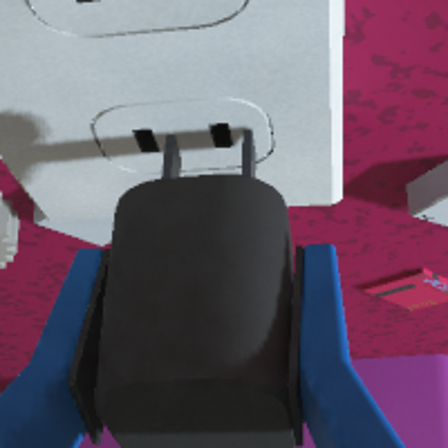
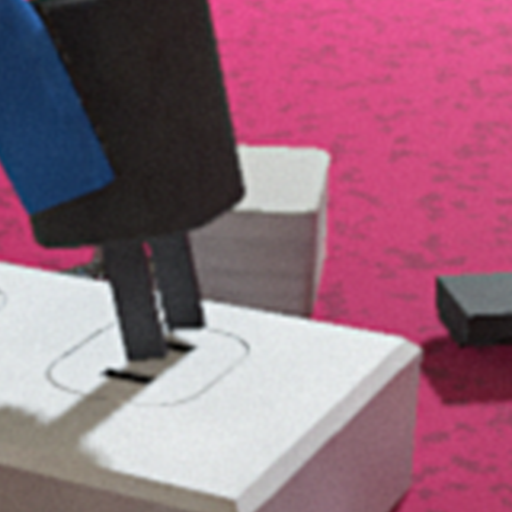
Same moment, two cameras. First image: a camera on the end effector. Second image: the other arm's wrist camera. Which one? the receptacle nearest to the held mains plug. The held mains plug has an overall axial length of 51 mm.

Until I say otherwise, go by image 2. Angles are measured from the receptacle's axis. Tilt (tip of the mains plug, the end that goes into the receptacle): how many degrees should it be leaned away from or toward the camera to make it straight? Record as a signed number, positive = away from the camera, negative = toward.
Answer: 7°

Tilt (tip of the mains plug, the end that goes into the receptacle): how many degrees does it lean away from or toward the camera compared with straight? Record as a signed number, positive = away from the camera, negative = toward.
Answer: -7°

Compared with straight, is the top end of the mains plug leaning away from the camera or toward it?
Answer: Away

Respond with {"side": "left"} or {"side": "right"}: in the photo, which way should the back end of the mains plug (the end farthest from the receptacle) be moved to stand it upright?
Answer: {"side": "right"}

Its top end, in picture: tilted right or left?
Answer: left

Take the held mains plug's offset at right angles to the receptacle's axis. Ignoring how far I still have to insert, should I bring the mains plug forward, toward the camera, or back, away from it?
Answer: I should bring it forward.

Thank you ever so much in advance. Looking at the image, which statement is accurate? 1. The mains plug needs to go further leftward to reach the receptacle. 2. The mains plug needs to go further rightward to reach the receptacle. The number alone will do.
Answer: 1
